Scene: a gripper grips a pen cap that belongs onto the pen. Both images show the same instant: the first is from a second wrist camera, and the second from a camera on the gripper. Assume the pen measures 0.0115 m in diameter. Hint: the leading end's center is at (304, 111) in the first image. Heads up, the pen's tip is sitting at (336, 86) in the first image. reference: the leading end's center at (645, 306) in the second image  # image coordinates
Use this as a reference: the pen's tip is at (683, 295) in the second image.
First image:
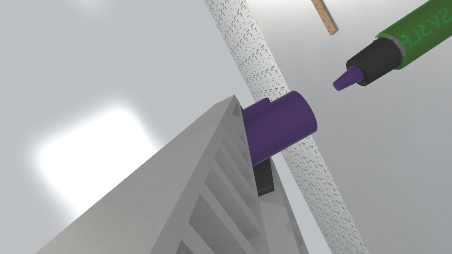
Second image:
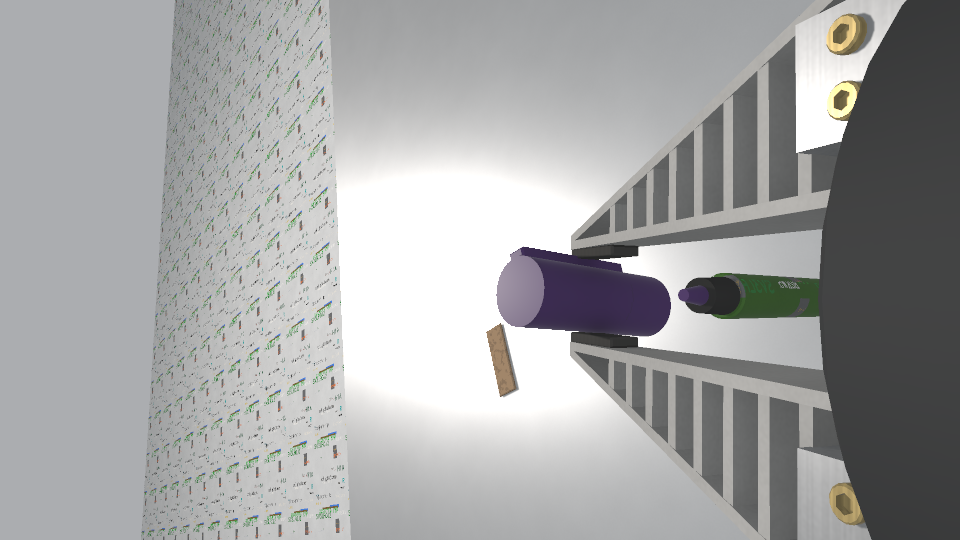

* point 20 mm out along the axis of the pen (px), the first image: (286, 119)
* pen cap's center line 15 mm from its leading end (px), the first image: (266, 131)
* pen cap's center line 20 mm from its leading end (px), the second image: (596, 300)
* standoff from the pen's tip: 12.1 mm
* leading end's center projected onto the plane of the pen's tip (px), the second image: (671, 306)
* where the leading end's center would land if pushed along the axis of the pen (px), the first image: (332, 91)

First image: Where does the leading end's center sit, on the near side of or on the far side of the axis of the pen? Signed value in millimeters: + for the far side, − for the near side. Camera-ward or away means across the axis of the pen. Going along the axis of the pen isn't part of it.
5.0

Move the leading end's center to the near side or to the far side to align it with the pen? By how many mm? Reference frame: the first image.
5.0 mm to the near side

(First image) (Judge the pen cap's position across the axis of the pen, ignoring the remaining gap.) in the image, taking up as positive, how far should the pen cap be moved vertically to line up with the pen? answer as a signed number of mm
+0.8 mm

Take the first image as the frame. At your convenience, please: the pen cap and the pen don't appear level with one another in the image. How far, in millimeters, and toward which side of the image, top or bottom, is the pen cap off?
Toward the bottom, 0.8 mm

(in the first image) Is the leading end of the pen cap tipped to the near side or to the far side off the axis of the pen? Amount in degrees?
1° to the far side

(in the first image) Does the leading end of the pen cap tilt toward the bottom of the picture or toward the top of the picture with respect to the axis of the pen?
down

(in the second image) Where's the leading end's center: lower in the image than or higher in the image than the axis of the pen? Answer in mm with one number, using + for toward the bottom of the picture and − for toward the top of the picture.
3.3
